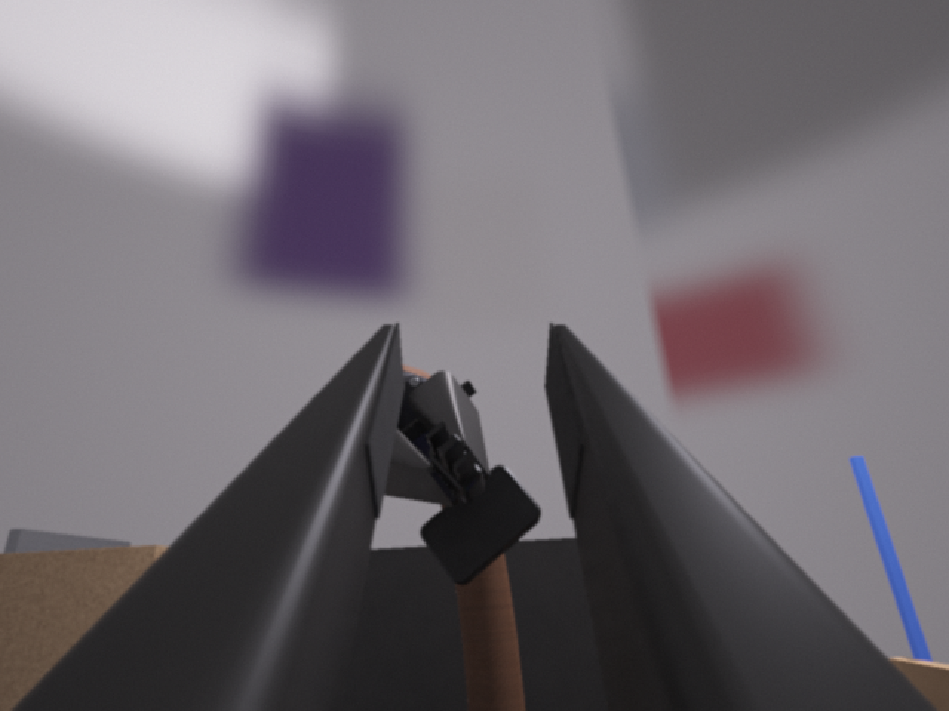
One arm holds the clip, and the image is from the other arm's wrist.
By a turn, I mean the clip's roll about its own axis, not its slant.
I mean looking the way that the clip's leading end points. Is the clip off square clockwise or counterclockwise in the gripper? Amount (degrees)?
clockwise, 4°

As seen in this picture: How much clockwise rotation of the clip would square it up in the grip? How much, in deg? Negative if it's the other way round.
4

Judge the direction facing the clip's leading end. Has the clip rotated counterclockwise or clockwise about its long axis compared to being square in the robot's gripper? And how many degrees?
counterclockwise, 4°

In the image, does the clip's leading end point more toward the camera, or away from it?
toward
